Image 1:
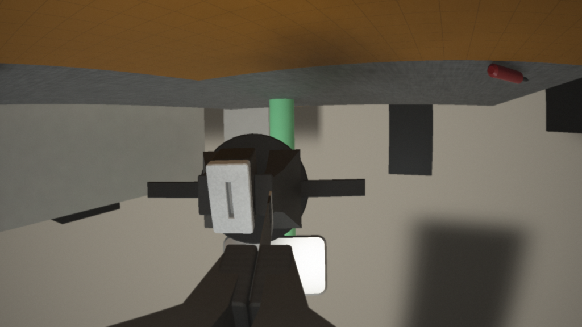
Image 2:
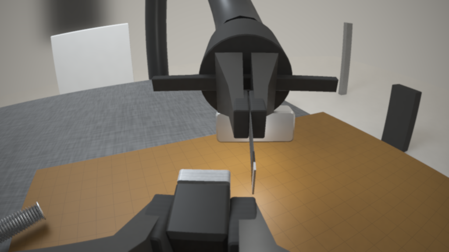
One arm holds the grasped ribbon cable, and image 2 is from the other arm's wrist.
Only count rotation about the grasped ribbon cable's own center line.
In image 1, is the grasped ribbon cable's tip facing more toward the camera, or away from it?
Away
